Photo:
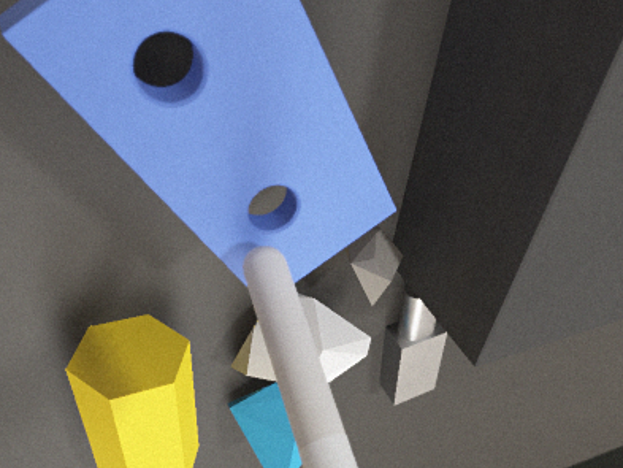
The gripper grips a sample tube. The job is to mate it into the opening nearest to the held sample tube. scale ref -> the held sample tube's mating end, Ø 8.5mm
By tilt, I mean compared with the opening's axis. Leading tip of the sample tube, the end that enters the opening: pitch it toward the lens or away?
Away
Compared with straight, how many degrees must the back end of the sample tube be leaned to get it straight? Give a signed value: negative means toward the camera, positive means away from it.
-14°
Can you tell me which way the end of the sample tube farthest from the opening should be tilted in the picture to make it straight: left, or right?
Right
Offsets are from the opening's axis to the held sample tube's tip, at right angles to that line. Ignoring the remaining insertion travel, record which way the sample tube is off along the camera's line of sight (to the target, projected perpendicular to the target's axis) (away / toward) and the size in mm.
Away, 4 mm
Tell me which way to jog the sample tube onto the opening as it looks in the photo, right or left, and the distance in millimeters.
Right, 7 millimeters
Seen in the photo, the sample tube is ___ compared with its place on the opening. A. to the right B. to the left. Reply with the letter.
B
